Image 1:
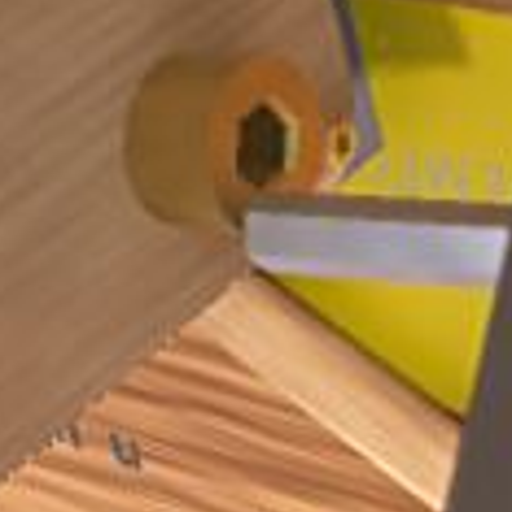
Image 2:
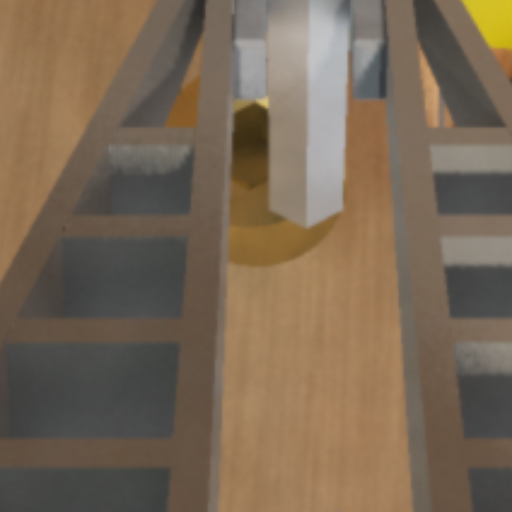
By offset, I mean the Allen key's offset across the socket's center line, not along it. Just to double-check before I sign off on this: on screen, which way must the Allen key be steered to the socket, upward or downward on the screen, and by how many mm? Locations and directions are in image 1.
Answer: Upward, 6.8 mm

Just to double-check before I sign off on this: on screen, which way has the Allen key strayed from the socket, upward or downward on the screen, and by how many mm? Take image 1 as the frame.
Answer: Downward, 6.8 mm

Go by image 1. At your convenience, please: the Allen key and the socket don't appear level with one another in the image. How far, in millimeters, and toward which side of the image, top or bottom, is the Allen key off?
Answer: Toward the bottom, 6.8 mm

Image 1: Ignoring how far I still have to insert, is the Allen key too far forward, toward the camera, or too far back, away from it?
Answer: It's too far forward.

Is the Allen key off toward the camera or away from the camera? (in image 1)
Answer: toward the camera

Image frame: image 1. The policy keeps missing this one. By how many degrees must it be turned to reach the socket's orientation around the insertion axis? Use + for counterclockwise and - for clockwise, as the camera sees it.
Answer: -3.6°

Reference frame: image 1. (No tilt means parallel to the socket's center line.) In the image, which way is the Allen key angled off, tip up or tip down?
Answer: Tip down

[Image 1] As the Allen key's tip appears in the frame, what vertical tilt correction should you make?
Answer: Tip tilted up

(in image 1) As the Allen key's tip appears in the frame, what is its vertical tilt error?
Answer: Tip tilted down

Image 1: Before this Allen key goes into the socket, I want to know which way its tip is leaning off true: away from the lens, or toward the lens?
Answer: Toward the lens

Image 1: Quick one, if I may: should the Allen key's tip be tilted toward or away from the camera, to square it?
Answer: Away

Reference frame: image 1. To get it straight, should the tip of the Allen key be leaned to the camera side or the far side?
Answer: Lean it 8.7° to the far side.
